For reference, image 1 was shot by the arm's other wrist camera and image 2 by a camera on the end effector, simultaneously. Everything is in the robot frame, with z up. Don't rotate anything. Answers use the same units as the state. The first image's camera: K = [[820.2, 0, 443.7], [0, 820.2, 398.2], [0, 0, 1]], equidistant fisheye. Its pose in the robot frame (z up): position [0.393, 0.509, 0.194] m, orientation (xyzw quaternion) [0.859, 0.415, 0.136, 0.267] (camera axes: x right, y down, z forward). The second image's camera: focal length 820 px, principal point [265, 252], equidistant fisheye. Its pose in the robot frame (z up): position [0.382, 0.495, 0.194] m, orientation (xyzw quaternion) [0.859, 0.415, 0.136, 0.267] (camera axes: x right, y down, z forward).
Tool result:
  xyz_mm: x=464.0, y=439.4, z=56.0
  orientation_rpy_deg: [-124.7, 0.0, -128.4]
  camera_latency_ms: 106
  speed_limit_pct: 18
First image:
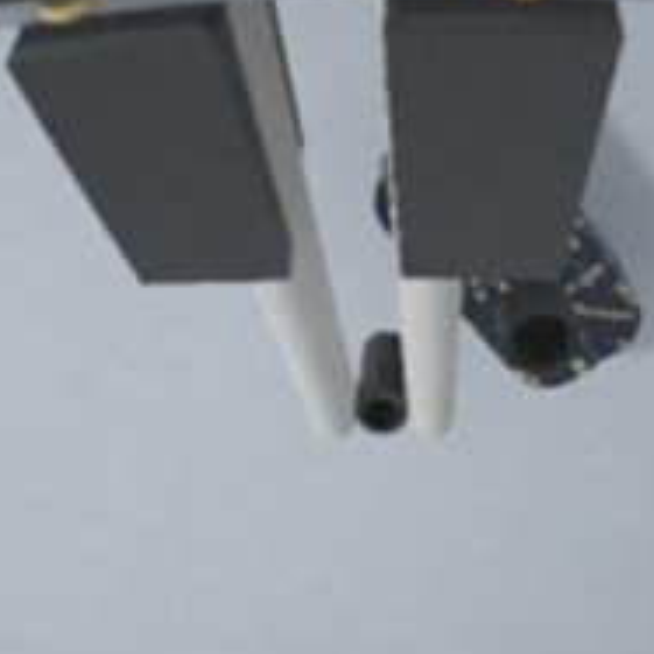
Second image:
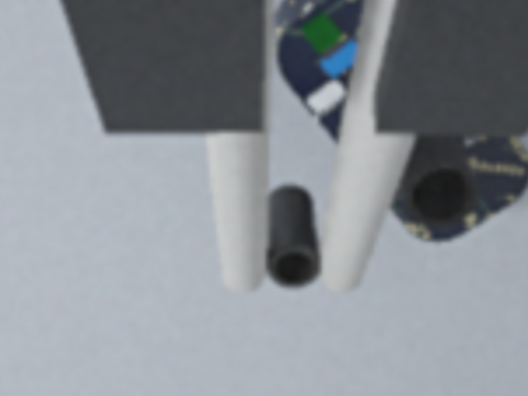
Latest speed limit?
18%
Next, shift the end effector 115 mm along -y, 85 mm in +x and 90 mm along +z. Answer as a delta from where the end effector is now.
x=85.0, y=-115.0, z=90.0
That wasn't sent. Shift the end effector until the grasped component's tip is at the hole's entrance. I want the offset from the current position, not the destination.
x=20.1, y=28.2, z=-1.1
